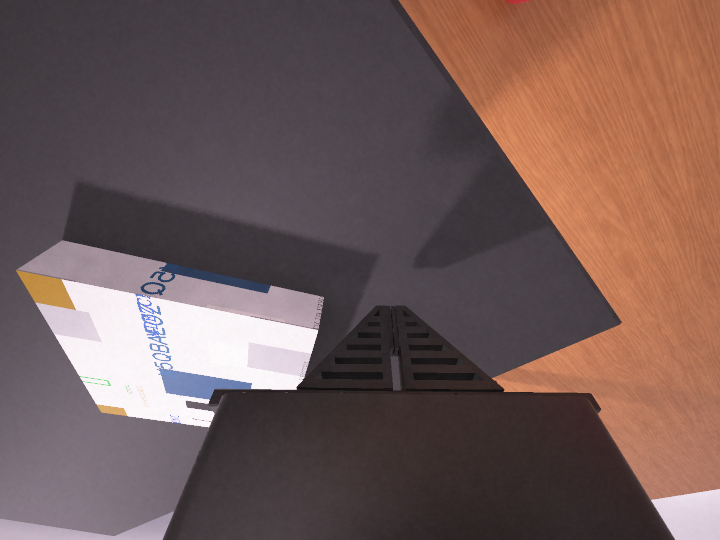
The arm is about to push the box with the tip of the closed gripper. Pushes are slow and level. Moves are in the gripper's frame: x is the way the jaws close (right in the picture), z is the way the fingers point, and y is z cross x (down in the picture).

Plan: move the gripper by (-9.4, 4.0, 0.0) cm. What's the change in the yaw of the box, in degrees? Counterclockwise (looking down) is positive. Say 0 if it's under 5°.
17

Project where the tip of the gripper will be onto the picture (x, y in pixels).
(216, 359)

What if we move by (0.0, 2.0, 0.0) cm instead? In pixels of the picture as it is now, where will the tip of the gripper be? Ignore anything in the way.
(388, 337)

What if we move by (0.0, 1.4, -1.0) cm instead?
(390, 346)

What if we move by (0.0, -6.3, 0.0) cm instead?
(399, 174)

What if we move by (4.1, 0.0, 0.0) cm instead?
(480, 309)

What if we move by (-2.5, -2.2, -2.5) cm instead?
(324, 315)
